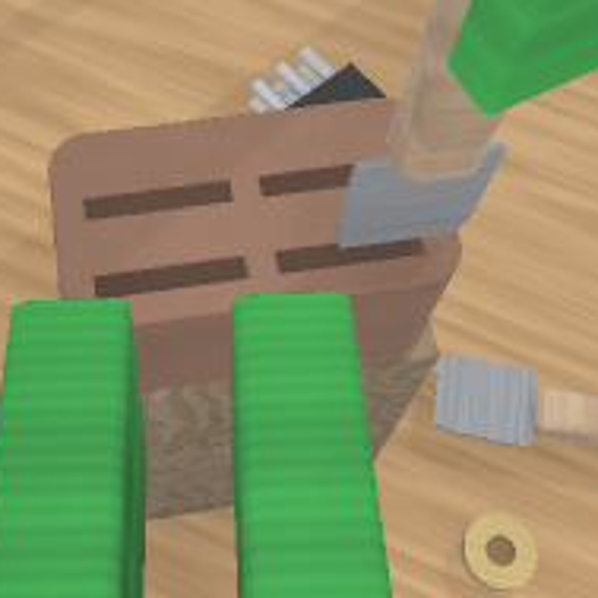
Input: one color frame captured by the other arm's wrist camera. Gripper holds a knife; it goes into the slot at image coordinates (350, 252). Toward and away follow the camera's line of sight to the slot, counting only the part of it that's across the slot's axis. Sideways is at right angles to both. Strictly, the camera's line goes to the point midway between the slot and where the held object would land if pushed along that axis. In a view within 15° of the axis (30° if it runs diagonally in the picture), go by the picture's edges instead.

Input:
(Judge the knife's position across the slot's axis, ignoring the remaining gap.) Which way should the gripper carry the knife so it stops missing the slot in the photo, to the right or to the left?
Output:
It should carry it to the left.
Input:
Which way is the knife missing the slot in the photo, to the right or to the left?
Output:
It's missing it to the right.
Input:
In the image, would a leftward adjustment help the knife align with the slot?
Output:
Yes
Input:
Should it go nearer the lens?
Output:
Yes
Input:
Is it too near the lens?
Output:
No
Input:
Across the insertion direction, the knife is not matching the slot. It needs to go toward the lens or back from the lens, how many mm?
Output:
Toward the lens, 5.7 mm.
